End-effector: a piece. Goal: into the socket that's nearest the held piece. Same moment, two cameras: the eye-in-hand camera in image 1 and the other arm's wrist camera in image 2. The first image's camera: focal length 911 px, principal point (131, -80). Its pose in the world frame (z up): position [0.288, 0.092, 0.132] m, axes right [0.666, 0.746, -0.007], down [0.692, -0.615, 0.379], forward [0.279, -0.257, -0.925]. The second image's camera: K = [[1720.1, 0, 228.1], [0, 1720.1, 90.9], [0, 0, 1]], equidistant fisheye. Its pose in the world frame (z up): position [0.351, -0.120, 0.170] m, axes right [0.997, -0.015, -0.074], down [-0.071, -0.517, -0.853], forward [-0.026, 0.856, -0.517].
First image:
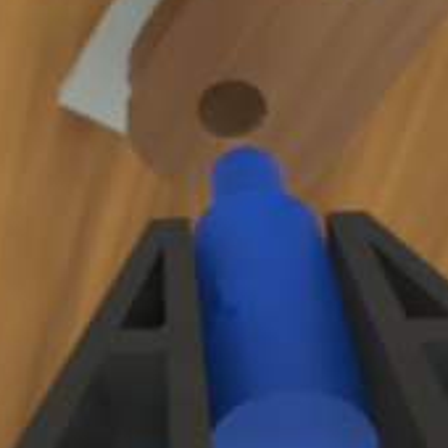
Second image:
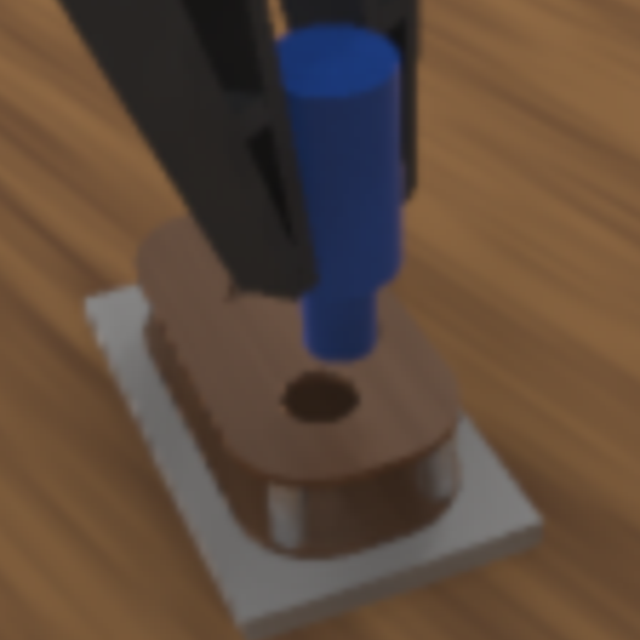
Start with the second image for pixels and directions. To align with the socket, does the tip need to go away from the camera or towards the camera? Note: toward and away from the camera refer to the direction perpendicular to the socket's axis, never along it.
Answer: away
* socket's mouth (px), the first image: (231, 111)
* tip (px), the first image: (245, 174)
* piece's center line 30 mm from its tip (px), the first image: (275, 354)
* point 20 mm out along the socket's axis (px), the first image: (246, 202)
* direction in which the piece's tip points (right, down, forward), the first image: [0.01, -0.38, 0.92]
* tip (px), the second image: (340, 340)
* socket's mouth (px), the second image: (320, 396)
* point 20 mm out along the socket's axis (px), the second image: (313, 276)
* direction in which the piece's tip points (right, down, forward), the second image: [0.07, 0.85, 0.52]
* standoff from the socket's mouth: 10.5 mm
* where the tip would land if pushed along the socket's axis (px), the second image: (343, 401)
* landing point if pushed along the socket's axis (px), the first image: (237, 129)
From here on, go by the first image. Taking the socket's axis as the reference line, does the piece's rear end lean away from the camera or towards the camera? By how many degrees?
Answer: 0°
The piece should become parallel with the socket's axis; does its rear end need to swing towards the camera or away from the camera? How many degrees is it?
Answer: 0°
